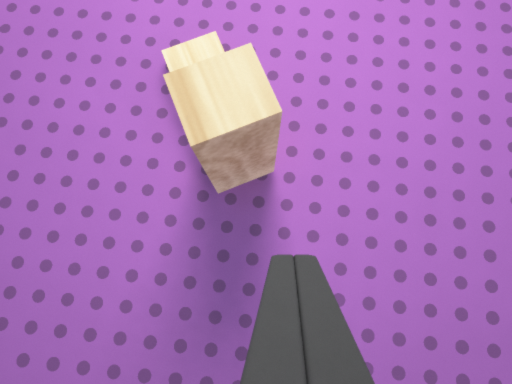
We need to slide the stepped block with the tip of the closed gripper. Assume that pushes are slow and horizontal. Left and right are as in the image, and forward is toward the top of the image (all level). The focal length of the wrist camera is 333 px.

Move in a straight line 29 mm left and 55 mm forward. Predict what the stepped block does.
It slides, and turns clockwise by about 20° (seen from above).

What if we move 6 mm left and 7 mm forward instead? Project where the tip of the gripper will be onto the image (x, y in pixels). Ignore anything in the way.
(274, 240)
